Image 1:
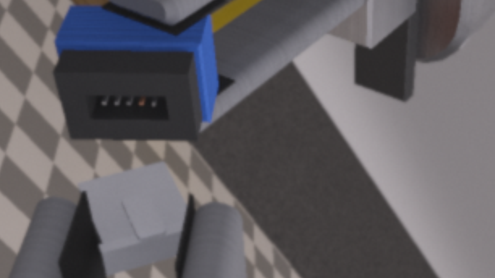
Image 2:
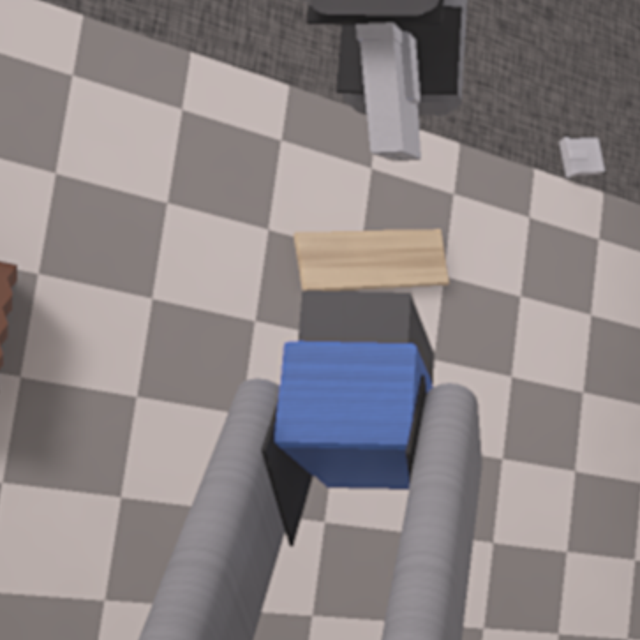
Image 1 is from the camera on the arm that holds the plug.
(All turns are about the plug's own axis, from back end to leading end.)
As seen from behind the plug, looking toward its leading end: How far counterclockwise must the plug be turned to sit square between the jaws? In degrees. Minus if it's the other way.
+2
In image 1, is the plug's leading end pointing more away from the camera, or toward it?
Away
